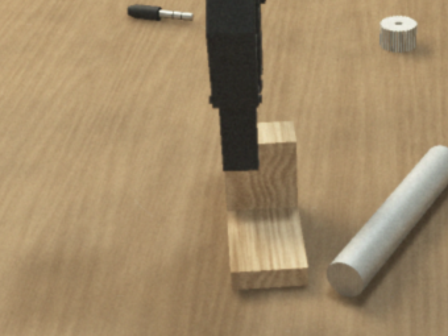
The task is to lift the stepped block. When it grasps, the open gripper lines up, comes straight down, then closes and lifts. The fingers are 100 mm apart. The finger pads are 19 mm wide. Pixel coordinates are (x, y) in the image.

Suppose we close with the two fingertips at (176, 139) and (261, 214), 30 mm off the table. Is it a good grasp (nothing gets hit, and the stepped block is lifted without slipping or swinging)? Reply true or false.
false
